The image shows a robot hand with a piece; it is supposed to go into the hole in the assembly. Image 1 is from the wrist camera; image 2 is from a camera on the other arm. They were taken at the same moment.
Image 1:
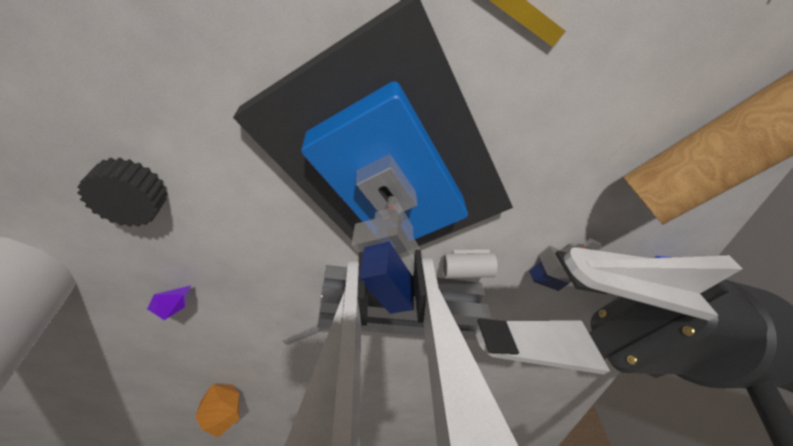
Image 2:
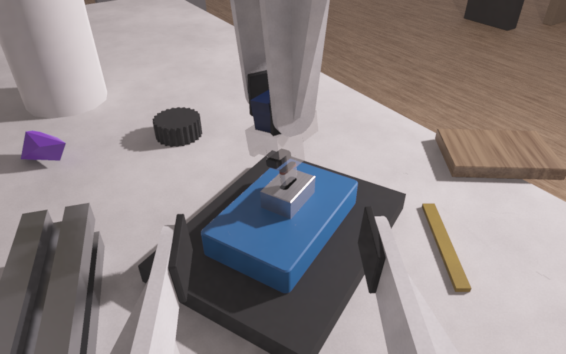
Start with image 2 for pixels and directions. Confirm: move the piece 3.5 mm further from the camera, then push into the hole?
No. Tilt the piece's back end 6° to the right and 4° nearer to the camera, pivoting on its tip. Turn it 6° anticlockwise, as seen from its back end. Then make that move, and push it straight in.
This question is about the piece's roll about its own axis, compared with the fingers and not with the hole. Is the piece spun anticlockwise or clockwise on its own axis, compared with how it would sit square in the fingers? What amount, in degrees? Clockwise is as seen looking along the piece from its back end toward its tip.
24° anticlockwise
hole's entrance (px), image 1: x=387, y=195
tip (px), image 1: x=395, y=204
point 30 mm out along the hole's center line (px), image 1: x=390, y=246
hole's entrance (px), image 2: x=288, y=183
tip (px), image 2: x=289, y=180
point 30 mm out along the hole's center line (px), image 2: x=288, y=129
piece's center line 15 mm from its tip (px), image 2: x=285, y=153
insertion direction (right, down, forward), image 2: [0.01, 0.81, 0.59]
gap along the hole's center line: 4.5 mm
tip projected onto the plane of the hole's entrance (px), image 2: x=289, y=187
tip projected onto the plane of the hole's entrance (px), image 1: x=395, y=197
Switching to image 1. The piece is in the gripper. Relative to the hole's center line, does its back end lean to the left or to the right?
left
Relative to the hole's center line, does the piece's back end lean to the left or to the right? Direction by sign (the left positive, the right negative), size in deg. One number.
+6
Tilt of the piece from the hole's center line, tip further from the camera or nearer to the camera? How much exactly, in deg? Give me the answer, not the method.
3° nearer
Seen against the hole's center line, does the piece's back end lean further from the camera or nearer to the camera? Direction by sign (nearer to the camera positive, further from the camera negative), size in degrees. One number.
-3
